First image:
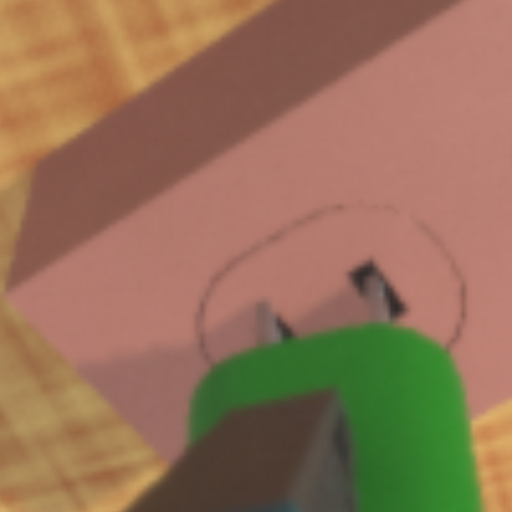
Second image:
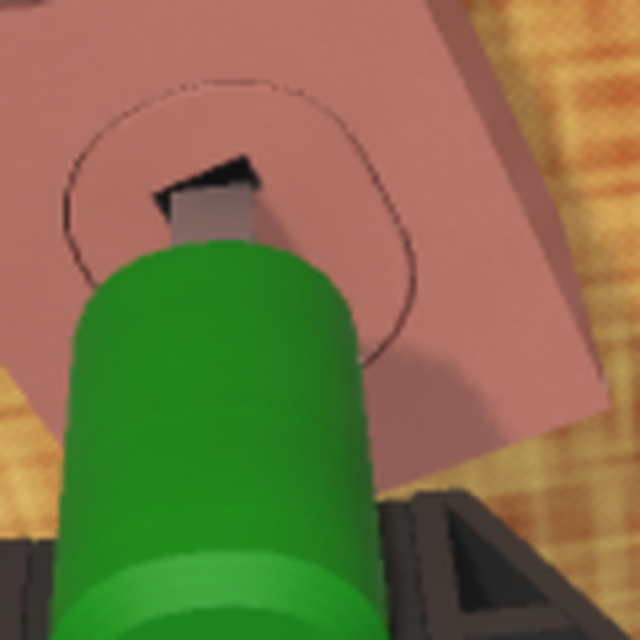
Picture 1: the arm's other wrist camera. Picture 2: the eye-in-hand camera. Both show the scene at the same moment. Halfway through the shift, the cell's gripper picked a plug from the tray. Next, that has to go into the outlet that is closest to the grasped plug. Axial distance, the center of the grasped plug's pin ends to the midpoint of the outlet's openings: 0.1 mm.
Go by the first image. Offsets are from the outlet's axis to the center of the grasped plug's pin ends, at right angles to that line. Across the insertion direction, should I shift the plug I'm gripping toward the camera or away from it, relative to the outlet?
I should shift it away from the camera.

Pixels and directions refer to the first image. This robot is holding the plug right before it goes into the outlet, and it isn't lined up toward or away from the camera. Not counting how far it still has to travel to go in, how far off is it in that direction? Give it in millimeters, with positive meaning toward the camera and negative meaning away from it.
+2 mm

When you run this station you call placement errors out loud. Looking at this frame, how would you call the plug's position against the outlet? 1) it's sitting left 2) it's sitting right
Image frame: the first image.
1

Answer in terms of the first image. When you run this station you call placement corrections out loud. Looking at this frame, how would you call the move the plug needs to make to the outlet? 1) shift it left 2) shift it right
2

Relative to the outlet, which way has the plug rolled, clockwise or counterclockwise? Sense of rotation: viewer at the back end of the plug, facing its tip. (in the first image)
Clockwise

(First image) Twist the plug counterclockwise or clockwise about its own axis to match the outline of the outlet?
Counterclockwise

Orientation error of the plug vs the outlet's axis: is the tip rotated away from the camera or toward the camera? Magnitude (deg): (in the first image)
0 degrees

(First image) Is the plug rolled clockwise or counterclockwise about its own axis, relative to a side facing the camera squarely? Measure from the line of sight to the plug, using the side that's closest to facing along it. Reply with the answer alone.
Counterclockwise
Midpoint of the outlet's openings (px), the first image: (331,319)
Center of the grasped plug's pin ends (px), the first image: (323,309)
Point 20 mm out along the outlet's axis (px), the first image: (337,428)
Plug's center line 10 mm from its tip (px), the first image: (325,361)
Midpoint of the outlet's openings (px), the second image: (242,250)
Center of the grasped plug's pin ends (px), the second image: (222,259)
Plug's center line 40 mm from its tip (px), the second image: (228,598)
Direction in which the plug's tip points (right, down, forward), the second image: [-0.06, -0.72, 0.69]
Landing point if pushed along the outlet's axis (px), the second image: (222,258)
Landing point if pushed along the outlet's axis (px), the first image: (323,308)
